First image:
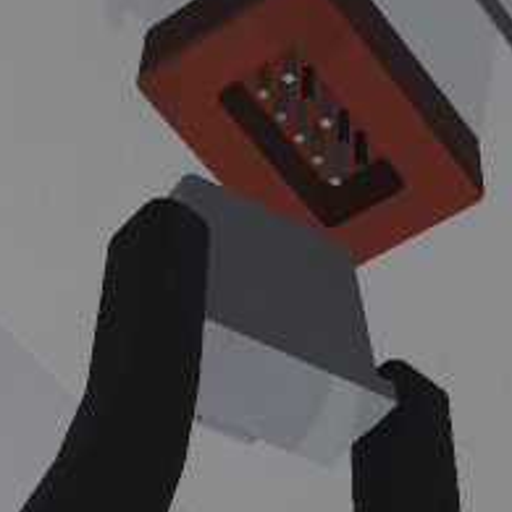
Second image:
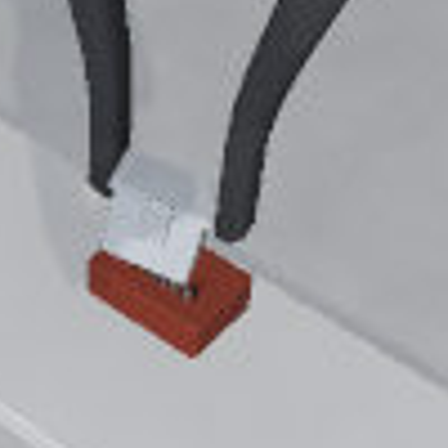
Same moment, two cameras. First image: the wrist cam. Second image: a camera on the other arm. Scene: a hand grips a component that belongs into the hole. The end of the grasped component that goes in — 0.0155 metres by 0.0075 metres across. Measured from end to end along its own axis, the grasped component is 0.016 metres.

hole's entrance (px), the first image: (312, 141)
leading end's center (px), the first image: (245, 241)
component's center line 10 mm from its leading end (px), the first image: (257, 331)
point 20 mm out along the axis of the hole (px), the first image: (308, 295)
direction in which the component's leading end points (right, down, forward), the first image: [-0.02, -0.68, 0.73]
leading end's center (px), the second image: (150, 253)
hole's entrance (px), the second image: (170, 267)
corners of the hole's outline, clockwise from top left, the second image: (121, 258), (149, 234), (219, 277), (191, 302)
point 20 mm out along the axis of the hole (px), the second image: (176, 180)
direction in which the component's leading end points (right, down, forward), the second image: [-0.18, 0.47, 0.86]
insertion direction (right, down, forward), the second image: [-0.02, 0.53, 0.85]
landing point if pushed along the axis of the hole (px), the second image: (148, 288)
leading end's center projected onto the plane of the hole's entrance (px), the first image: (249, 180)

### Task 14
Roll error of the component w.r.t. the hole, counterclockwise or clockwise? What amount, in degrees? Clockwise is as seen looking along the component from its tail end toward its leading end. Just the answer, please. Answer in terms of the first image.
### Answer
19° counterclockwise

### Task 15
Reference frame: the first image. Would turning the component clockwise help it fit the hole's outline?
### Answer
Yes.

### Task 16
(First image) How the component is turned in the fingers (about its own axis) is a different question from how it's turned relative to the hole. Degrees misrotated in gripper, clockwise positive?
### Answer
-6°

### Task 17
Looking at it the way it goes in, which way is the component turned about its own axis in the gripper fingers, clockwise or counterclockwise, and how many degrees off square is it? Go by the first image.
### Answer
6° counterclockwise

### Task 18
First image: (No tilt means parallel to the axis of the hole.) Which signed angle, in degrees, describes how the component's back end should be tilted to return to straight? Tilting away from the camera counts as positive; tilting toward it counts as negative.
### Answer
-5°

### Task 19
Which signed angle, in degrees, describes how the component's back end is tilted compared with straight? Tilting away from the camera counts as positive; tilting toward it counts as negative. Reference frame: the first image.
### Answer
+5°

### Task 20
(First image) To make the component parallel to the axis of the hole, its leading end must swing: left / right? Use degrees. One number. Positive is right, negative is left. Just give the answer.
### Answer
8

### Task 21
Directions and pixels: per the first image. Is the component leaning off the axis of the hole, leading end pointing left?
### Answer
yes

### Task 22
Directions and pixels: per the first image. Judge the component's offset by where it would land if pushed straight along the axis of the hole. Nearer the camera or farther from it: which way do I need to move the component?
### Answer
Nearer the camera.

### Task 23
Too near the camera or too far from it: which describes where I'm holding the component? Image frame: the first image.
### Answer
Too far from it.

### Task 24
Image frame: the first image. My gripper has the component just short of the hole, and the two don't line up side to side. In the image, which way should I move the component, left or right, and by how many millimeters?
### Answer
Right, 4.8 mm

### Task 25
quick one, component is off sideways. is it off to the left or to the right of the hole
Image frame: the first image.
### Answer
to the left

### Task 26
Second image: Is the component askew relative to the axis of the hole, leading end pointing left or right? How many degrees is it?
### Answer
9° left
